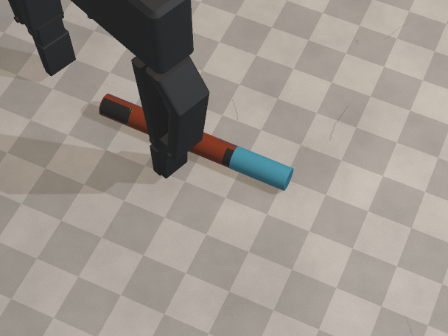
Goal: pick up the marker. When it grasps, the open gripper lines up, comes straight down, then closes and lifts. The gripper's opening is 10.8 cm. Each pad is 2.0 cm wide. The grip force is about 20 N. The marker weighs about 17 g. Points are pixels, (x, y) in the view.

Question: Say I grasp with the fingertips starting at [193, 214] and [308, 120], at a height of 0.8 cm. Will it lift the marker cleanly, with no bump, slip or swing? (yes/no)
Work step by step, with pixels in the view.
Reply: Way in: clear.
The fingers overlap it by 0.9 cm from their tips.
Width at the pads: 2.4 cm
Once gripped, the pads press on it head-on.
Weight: about 17 g
Center of mass: [195, 141], 4.3 cm horizontally from the middle of where it's gripped
The pads can hold that.
Answer: yes
